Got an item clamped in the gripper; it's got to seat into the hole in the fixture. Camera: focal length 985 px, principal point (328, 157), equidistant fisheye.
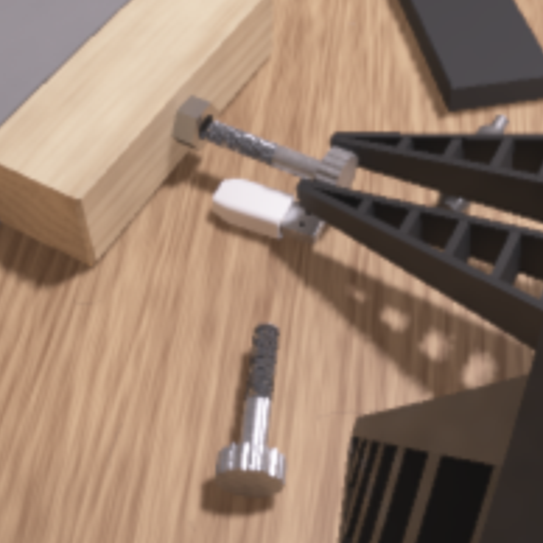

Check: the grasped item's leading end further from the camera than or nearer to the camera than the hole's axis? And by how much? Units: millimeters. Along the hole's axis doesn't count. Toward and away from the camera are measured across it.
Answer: Hard to tell from this view: somewhere between 6.0 mm nearer and 4.0 mm further. I'd look again from closer, or from another side.
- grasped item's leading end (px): (211, 131)
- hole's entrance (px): (205, 127)
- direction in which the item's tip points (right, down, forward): [-0.89, -0.34, 0.30]
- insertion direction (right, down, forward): [-0.89, -0.34, 0.30]
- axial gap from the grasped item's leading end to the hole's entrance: 2.9 mm
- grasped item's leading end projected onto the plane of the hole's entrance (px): (204, 128)
